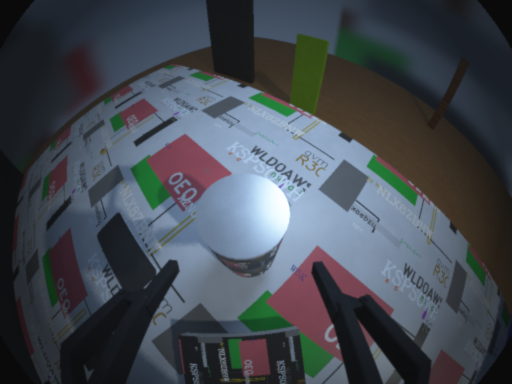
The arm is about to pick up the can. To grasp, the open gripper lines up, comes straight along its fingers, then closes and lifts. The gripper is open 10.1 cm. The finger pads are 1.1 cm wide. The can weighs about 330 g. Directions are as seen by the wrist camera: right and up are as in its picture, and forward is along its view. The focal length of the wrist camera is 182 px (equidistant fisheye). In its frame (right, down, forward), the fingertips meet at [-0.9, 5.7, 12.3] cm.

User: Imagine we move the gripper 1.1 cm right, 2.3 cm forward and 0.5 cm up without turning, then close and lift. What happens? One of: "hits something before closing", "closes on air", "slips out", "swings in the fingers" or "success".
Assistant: slips out

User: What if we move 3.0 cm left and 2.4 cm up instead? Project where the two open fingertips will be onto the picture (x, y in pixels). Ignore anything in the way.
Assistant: [143, 233] and [272, 238]

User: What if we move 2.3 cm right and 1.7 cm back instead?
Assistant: [199, 278] and [348, 273]

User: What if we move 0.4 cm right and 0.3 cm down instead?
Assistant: [183, 270] and [316, 271]

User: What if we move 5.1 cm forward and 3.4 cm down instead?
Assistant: [200, 276] and [295, 277]
